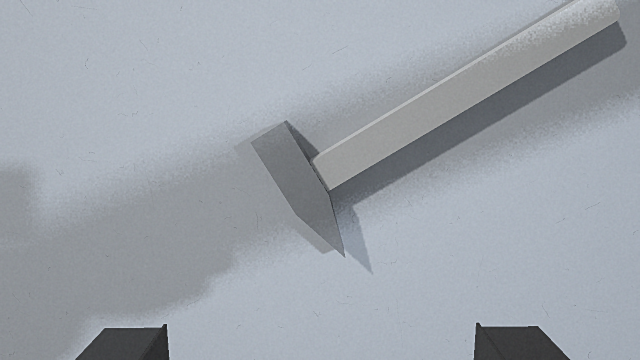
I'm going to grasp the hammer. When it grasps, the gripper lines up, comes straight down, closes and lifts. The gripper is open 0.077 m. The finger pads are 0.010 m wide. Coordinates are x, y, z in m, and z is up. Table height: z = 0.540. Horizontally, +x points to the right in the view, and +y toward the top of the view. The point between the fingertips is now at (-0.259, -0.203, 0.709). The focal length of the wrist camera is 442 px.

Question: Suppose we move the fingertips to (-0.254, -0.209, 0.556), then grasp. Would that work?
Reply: Yes.

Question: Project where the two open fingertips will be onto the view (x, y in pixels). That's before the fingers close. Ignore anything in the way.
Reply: (264, 212) and (393, 212)
